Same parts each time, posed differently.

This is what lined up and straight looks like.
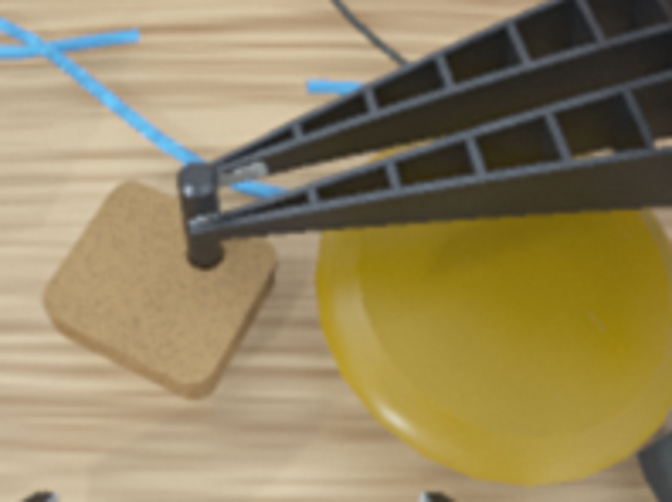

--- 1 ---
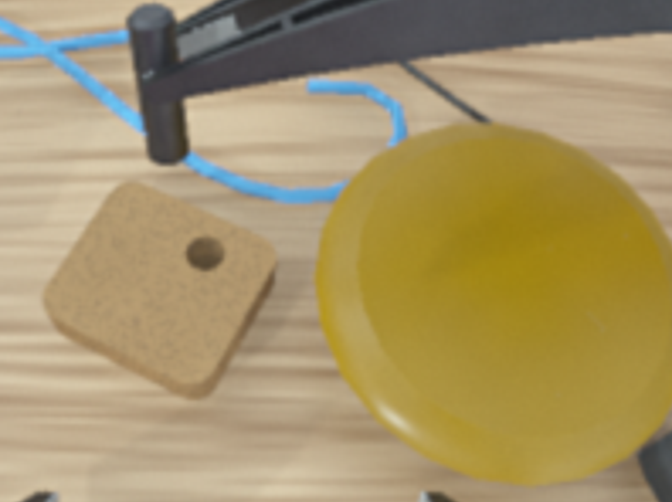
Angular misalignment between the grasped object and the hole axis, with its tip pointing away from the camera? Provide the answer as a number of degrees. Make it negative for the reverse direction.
-16
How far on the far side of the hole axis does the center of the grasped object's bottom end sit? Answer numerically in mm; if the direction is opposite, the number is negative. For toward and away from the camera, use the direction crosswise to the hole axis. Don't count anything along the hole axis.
1

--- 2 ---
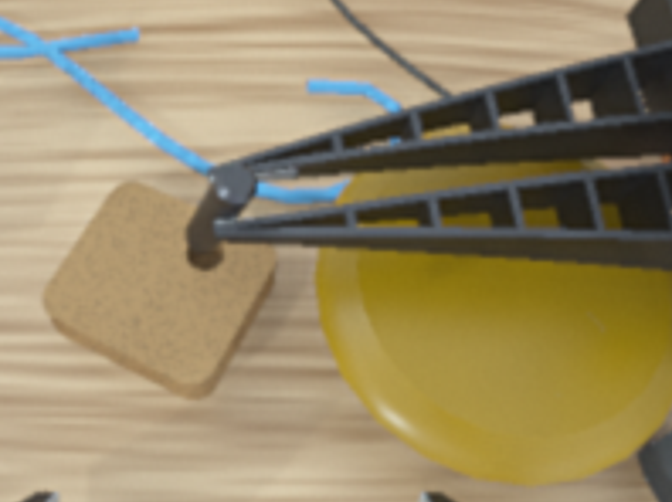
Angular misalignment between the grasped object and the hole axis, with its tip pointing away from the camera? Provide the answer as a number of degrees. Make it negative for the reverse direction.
11
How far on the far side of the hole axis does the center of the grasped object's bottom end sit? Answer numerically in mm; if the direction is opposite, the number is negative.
-1
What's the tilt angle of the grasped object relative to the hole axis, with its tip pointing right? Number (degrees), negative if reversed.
-14

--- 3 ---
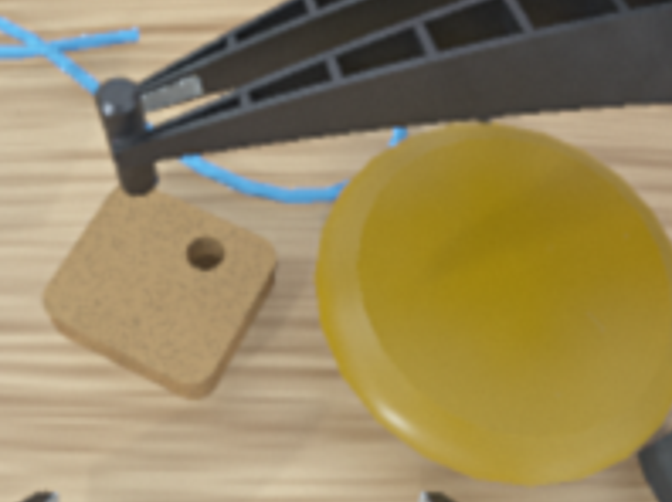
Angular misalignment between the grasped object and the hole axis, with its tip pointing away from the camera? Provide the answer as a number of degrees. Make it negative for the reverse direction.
2
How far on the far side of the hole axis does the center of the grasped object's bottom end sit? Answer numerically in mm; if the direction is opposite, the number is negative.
7
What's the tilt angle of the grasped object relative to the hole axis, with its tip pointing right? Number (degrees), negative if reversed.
1
